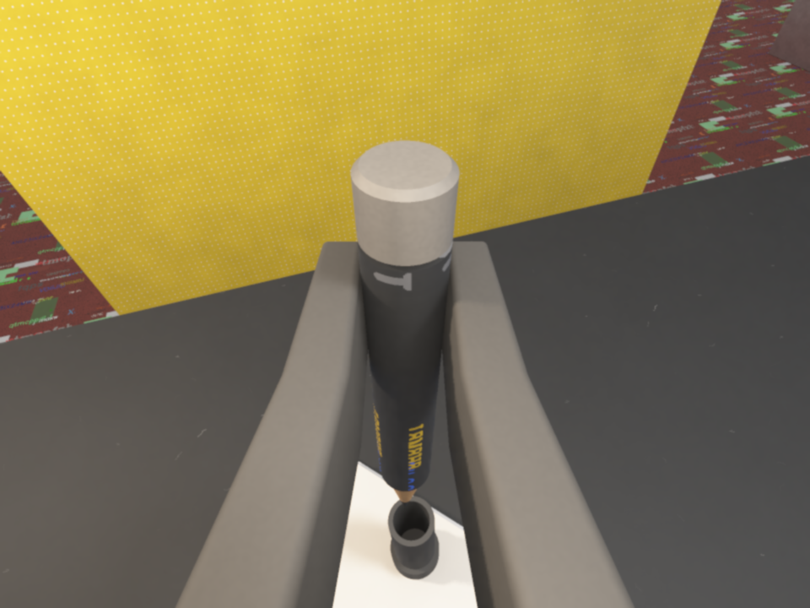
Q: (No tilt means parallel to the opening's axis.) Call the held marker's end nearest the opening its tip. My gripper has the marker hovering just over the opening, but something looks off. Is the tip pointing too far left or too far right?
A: Too far left.
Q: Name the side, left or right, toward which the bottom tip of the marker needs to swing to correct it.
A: right
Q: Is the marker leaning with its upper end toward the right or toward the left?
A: Its upper end is leaning toward the right.
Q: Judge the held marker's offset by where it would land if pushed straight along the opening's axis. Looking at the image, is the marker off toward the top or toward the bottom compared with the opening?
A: It's off toward the bottom of the image.
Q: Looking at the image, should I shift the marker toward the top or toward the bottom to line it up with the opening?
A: Shift it toward the top of the image.
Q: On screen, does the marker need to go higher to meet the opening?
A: Yes
